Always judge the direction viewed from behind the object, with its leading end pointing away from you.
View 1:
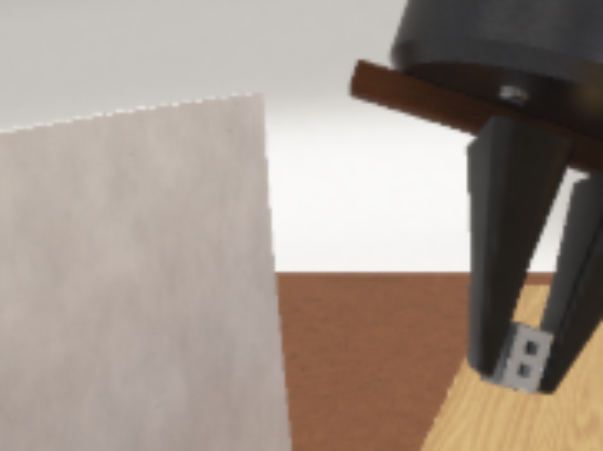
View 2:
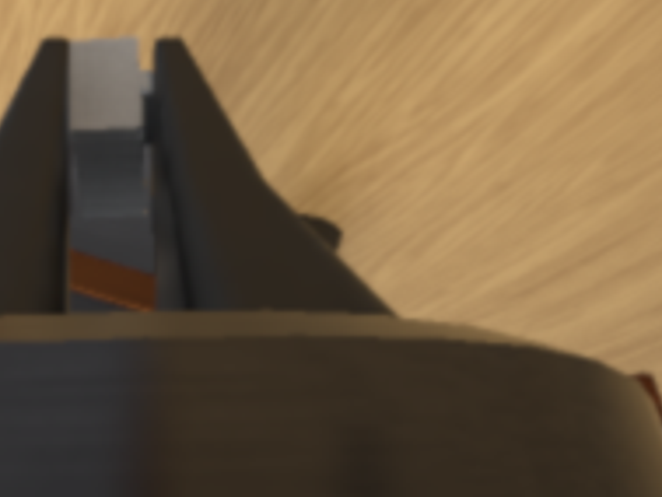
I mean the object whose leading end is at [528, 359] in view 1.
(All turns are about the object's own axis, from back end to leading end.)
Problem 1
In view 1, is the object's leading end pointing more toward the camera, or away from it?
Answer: Toward
